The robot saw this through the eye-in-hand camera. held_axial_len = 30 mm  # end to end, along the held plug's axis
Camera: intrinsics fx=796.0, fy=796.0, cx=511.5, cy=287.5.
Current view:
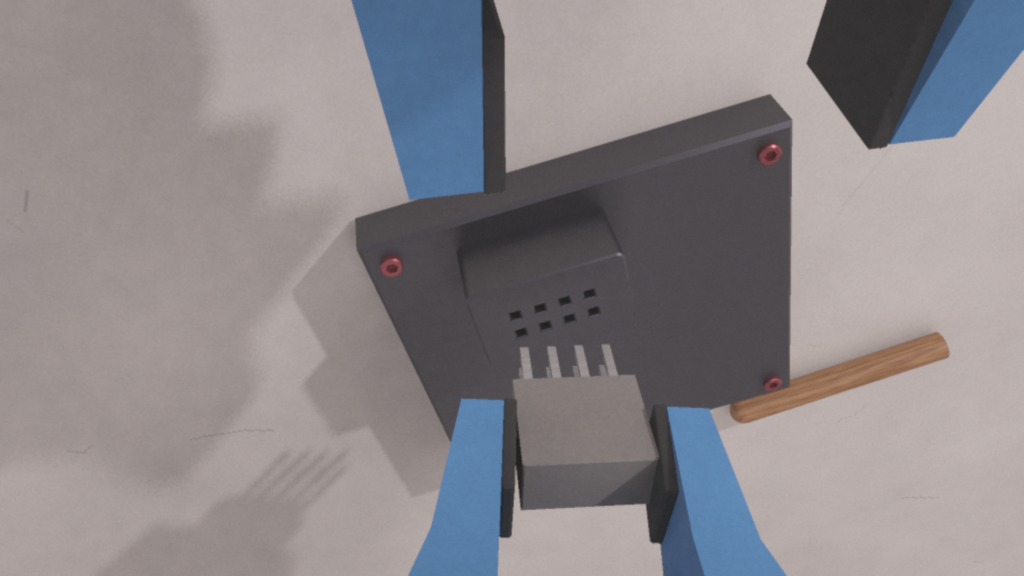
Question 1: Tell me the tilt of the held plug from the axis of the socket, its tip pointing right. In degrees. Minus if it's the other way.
+4
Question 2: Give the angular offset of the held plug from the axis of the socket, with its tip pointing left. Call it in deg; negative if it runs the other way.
-4
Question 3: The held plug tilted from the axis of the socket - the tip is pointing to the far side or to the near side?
far side
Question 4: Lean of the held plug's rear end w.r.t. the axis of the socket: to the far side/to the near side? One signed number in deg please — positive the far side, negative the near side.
-6
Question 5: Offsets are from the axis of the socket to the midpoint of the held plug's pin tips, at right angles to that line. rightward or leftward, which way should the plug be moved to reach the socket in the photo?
rightward
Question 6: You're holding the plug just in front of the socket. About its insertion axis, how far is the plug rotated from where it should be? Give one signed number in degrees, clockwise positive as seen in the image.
+15°
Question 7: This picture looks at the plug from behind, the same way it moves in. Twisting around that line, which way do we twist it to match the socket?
Counterclockwise.
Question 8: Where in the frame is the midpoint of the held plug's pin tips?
(563, 359)
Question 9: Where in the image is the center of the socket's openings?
(554, 314)
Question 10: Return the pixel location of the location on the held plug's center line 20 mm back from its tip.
(579, 438)
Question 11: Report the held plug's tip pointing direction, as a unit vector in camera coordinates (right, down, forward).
[-0.08, -0.59, 0.80]
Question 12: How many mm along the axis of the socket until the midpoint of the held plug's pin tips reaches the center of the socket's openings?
12.1 mm
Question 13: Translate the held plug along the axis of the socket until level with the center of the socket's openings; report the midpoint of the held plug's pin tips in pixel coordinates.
(550, 315)
